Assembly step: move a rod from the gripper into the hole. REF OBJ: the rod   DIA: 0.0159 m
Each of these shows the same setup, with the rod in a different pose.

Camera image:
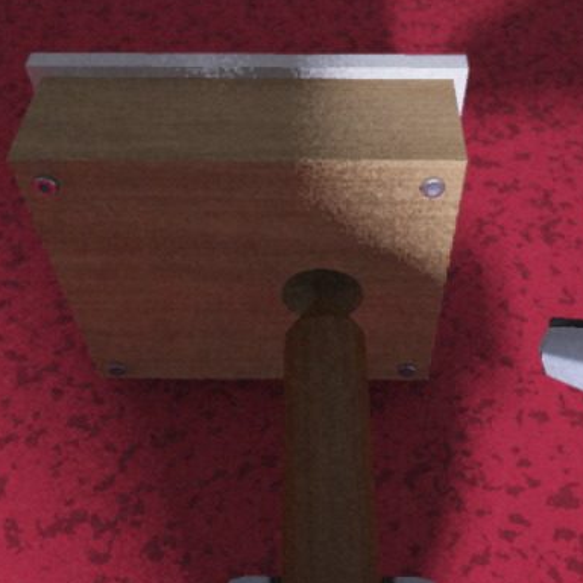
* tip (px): (323, 301)
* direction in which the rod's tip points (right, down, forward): [-0.03, -0.77, 0.64]

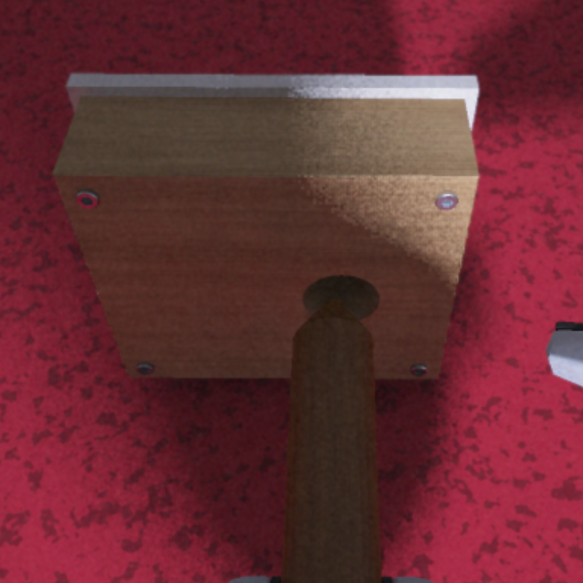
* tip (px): (333, 304)
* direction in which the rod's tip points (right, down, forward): [0.00, -0.76, 0.65]

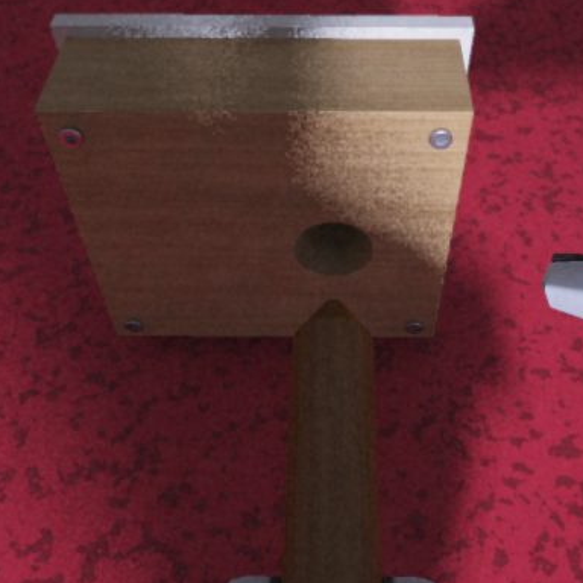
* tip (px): (333, 304)
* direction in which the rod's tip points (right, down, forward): [0.00, -0.76, 0.65]

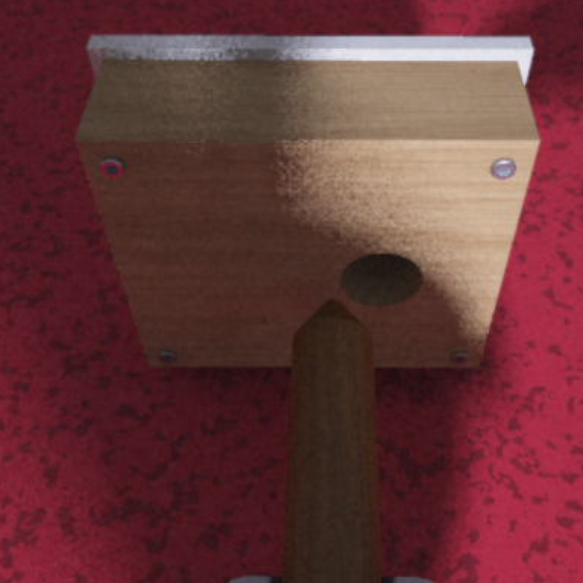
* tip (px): (333, 304)
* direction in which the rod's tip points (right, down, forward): [0.00, -0.76, 0.65]

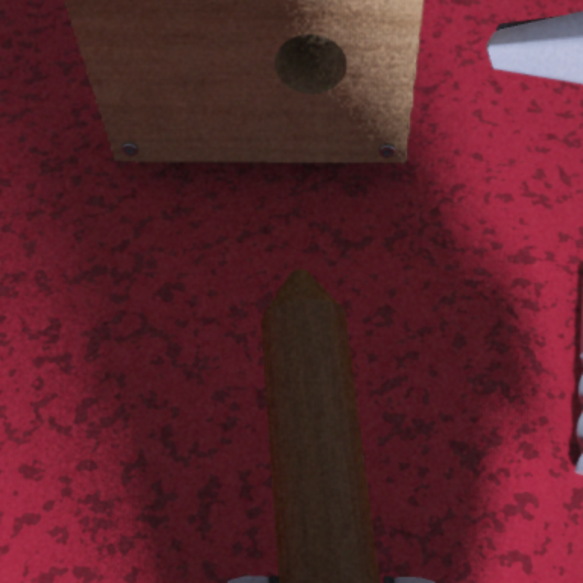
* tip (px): (299, 273)
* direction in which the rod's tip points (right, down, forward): [-0.11, -0.87, 0.47]

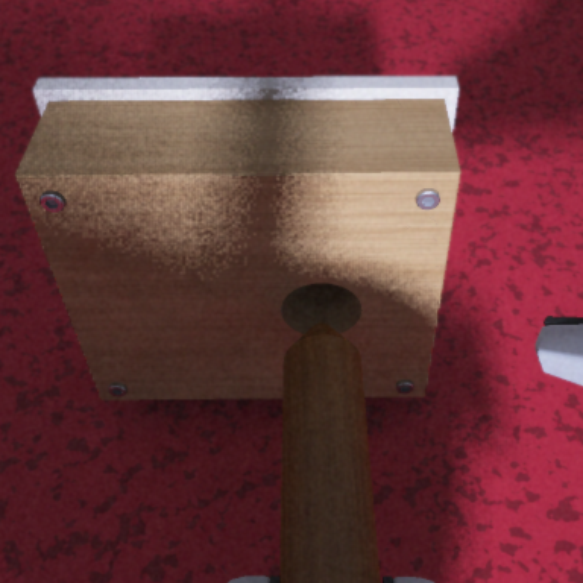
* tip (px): (321, 328)
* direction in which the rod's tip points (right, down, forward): [-0.04, -0.66, 0.75]

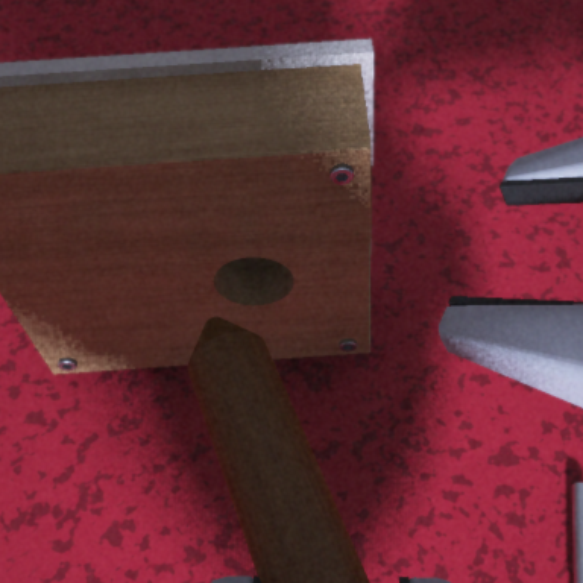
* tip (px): (213, 322)
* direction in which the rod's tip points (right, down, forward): [-0.38, -0.69, 0.61]

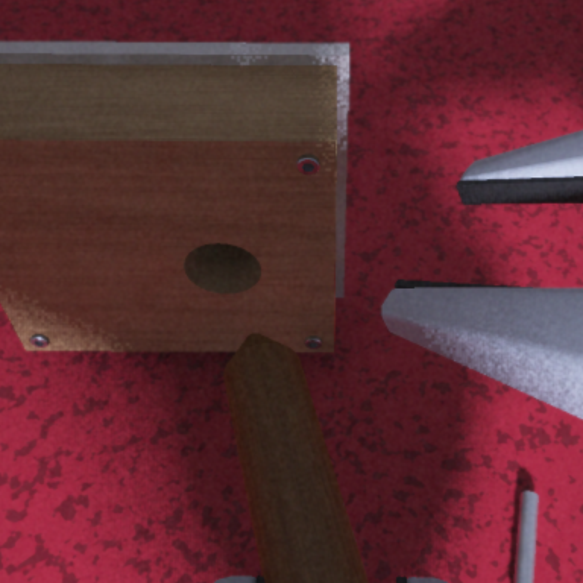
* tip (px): (254, 339)
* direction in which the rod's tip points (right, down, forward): [-0.25, -0.62, 0.74]
